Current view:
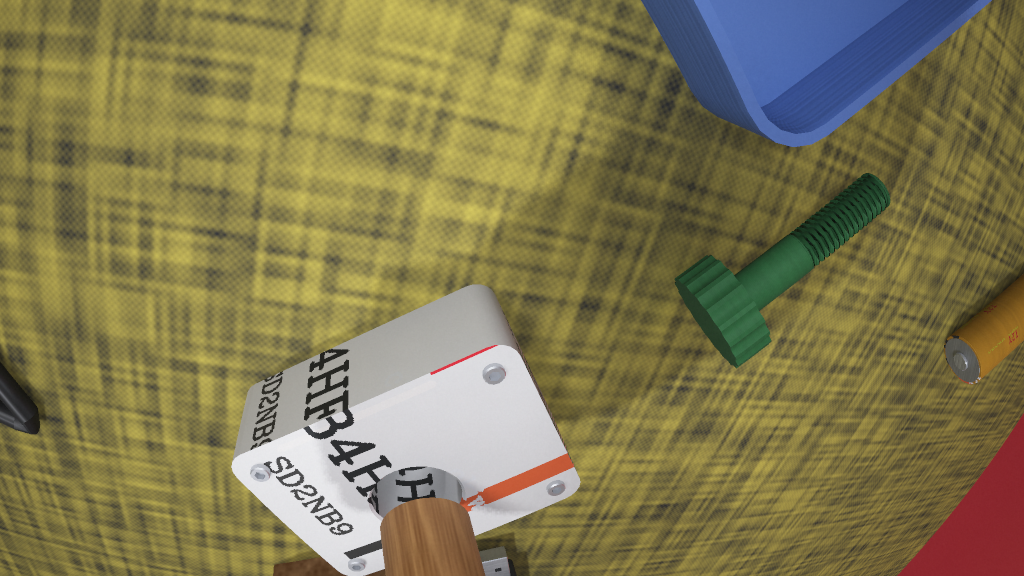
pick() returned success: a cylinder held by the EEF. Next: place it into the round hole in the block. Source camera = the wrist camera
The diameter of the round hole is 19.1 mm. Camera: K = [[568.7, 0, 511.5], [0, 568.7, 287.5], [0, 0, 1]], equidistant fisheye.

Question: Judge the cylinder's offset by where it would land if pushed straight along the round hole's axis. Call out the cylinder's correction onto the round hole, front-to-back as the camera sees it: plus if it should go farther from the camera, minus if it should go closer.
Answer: +2 mm

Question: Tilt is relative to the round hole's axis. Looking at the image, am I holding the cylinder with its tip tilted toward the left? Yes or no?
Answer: Yes

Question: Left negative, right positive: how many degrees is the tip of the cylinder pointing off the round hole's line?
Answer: -2°

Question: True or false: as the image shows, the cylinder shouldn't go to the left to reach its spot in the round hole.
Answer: False

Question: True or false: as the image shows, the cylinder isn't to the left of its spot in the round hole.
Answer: True

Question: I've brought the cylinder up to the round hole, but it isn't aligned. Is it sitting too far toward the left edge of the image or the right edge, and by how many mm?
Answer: The right edge, 1 mm
